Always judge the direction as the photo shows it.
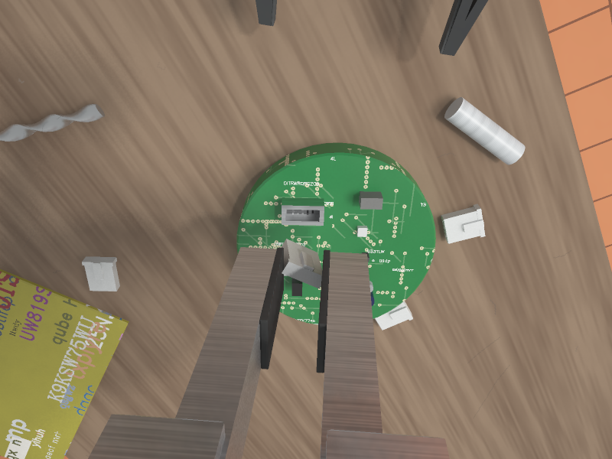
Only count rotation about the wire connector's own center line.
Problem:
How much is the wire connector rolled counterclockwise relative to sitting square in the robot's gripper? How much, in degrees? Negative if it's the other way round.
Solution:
-29
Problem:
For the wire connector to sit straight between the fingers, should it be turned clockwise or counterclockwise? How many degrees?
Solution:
29° counterclockwise
